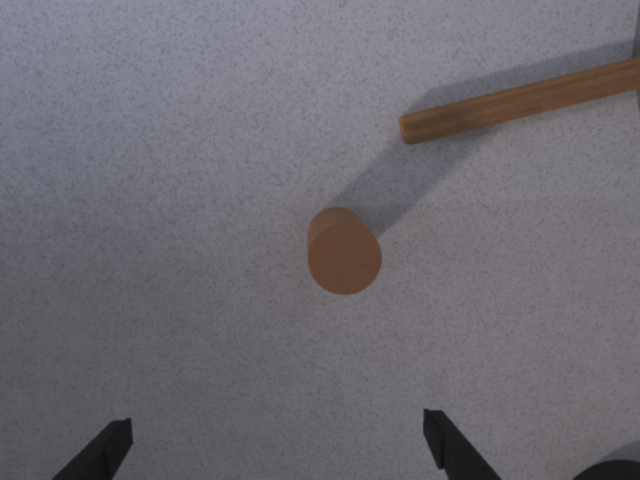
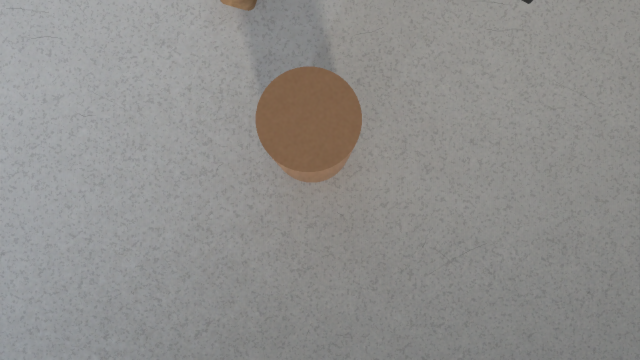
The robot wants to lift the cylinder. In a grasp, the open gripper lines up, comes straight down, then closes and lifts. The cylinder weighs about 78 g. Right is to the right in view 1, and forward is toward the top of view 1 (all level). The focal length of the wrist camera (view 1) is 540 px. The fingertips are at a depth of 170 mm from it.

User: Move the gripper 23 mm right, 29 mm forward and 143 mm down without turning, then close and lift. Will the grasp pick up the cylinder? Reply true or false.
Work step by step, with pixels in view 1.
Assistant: Open fingertips: (250, 252) and (410, 248)
Their height above the table: 48 mm
Way in: clear.
The fingers overlap it by 25 mm from their tips.
Width at the pads: 38 mm
Once gripped, the pads press on it head-on.
Weight: about 78 g
Center of mass: (340, 246), 0 mm horizontally from the middle of where it's gripped
The pads can hold that.
Answer: true

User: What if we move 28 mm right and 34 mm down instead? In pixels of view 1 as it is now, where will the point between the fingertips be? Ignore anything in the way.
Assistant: (357, 378)

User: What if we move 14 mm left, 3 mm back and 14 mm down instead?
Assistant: (240, 412)

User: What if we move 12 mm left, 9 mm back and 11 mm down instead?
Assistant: (243, 433)

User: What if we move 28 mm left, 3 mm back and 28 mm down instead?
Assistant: (205, 396)

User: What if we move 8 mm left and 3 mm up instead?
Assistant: (252, 430)

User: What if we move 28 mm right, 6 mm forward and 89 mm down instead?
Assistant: (346, 318)

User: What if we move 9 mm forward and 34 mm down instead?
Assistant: (282, 356)
